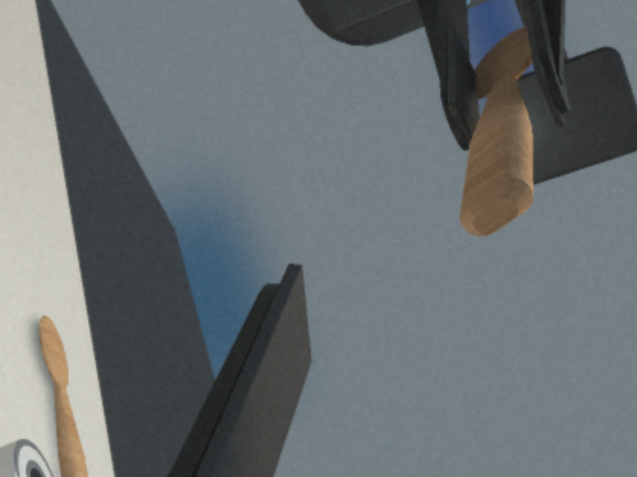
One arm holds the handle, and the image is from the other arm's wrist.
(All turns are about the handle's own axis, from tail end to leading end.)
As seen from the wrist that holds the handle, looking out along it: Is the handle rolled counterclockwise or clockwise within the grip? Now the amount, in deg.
16° clockwise
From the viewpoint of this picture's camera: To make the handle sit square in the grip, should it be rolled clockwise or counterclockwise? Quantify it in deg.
16° clockwise
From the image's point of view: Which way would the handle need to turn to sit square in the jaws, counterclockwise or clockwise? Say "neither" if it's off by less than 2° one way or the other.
clockwise
